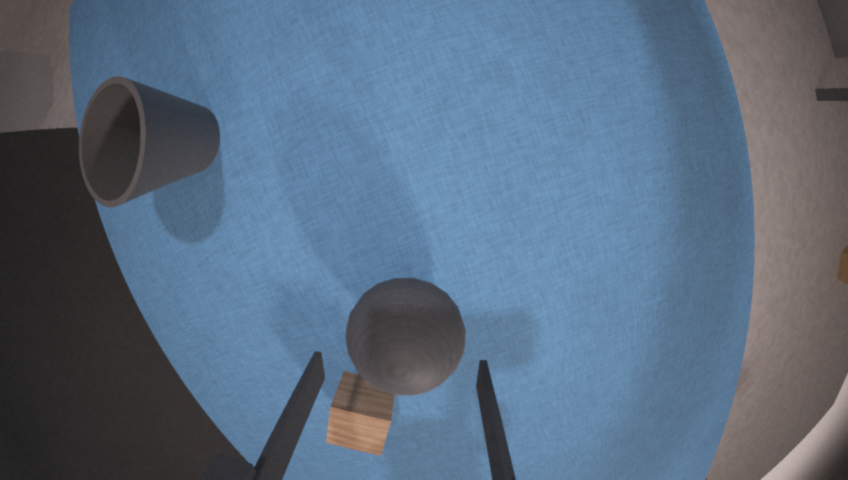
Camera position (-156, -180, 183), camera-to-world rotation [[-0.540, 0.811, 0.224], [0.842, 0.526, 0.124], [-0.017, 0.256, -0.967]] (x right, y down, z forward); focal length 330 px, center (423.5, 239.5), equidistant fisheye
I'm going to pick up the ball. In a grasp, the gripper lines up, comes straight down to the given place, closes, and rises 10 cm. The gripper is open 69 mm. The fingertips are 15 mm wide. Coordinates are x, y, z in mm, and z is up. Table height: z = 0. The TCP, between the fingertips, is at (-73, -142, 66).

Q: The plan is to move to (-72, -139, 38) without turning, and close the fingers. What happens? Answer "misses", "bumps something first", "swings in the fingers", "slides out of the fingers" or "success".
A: success

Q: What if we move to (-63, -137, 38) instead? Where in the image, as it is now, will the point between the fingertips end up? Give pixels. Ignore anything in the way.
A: (402, 355)

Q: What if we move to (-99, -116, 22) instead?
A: (470, 310)
